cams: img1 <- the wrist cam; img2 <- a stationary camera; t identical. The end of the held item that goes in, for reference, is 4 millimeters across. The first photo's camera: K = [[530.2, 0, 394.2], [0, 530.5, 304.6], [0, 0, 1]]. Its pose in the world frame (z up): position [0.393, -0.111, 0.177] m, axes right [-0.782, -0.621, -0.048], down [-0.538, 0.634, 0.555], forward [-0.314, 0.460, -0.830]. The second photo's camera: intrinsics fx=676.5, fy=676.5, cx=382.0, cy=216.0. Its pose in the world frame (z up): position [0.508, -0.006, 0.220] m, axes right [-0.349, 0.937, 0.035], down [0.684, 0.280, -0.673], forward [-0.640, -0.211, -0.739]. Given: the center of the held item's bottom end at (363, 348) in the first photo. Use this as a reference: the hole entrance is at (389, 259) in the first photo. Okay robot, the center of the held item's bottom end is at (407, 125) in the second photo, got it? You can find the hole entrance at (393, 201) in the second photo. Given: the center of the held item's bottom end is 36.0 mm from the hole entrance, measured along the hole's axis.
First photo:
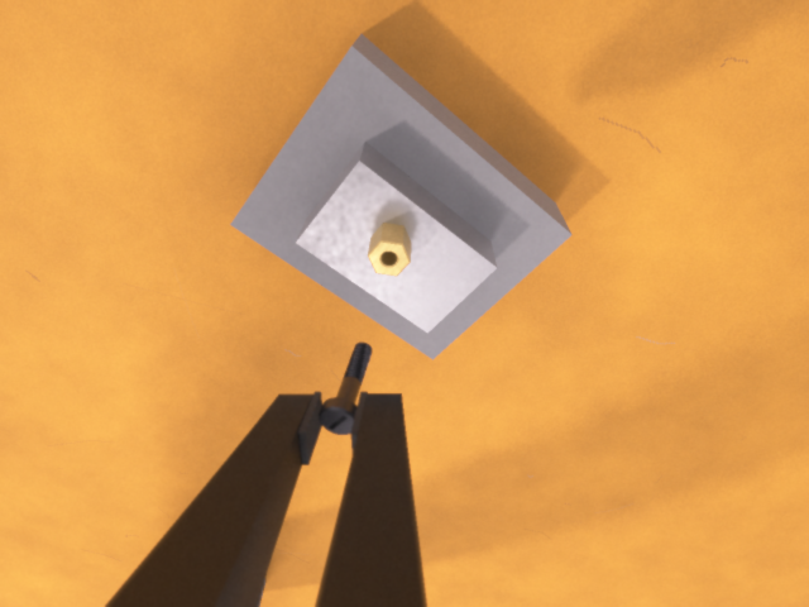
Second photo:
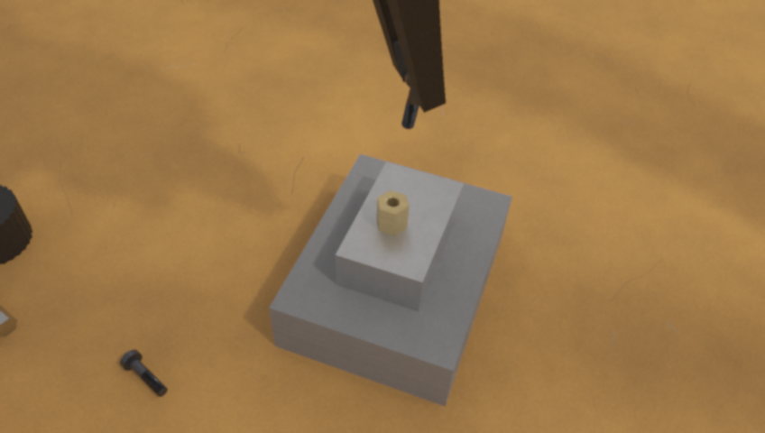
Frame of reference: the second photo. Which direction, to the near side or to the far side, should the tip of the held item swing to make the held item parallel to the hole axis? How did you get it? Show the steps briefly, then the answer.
If it were straight, the held item would be seen about 50° from end-on
It's seen about 45° from end-on
Its rear end leans 50 - 45 = 5° to the near side, so its tip points to the far side
=> Near side
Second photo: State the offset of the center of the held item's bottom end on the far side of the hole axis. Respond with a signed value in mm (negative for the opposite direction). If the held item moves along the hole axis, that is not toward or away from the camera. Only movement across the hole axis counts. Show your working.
The second photo: tip at (407, 125), hole at (393, 201)
The first photo: tip at (363, 348), hole at (389, 259)
Let g be the gap along the axis, d the offset away from the second photo's camera, and s the offset to the right in the second photo
s ≈ 2.8 mm
In the second photo it looks 23.1 mm out along the axis: 0.69 g + 0.72 d - 0.01 s = 23.1
In the first photo it looks -3.1 mm across the axis (right is positive): 0.96 d - 0.27 s = -3.1
Solving: g = 36.1 mm, d = -2.4 mm
=> -2.4
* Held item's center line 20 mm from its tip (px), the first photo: (338, 421)
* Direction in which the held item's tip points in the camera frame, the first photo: [0.19, -0.60, 0.78]
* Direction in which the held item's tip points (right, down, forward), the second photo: [-0.14, 0.58, 0.80]
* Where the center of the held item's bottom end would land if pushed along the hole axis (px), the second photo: (401, 207)
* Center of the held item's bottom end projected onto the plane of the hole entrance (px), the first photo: (376, 264)
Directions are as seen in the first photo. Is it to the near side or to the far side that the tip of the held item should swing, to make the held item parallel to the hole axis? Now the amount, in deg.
Far side, 5 deg
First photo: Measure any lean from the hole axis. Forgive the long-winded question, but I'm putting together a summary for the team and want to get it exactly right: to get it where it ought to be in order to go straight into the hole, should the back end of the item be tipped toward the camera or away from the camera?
Toward
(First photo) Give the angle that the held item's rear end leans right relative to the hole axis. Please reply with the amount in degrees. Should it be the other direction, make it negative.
-7
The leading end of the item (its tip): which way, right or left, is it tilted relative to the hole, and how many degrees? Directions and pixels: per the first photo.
Right, 7°
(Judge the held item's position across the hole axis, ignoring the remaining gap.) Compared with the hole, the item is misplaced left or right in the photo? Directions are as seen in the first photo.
Left
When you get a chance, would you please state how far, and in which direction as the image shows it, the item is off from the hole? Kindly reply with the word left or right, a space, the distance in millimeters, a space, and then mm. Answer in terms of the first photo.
left 3.0 mm
